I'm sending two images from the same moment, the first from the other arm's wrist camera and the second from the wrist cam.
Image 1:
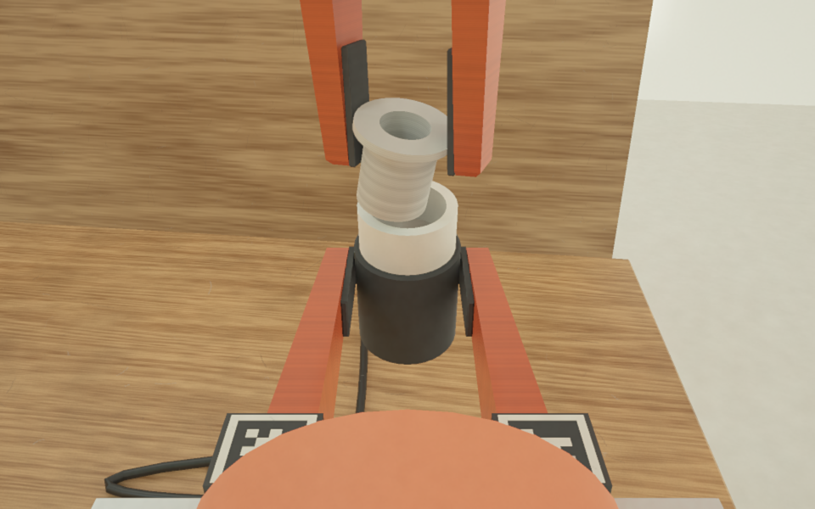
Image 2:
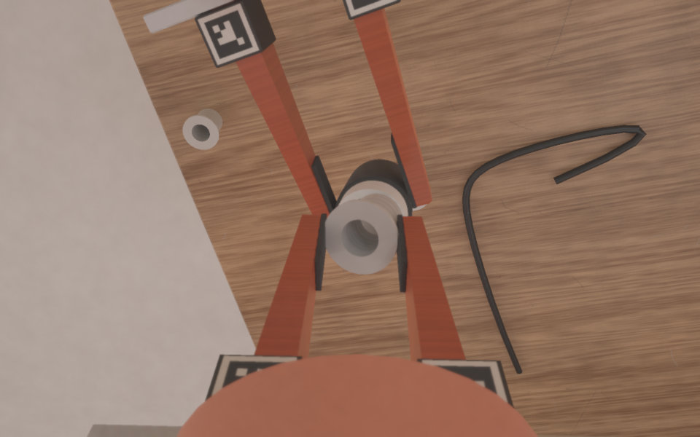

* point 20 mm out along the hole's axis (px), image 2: [363, 243]
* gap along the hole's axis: 3 mm
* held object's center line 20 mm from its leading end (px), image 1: [404, 130]
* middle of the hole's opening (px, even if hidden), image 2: [369, 224]
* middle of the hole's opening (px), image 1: [407, 204]
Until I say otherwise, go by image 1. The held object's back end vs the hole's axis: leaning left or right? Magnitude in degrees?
right, 9°
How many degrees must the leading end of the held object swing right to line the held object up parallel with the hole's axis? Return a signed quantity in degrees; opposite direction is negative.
+9
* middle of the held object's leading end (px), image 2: [377, 218]
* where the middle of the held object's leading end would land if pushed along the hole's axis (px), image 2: [378, 215]
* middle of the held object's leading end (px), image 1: [391, 198]
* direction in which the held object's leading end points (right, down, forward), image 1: [-0.16, 0.73, 0.67]
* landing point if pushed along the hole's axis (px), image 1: [391, 210]
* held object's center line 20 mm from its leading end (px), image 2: [361, 236]
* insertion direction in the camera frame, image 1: [0.00, 0.77, 0.64]
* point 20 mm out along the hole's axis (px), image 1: [407, 135]
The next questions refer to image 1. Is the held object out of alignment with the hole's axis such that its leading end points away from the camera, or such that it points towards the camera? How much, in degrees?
away, 3°
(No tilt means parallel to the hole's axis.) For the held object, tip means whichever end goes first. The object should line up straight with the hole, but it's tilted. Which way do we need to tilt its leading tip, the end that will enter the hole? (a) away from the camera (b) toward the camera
b
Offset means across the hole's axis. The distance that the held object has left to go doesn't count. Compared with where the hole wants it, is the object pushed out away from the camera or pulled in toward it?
Pulled in
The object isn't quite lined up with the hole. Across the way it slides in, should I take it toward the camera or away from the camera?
away
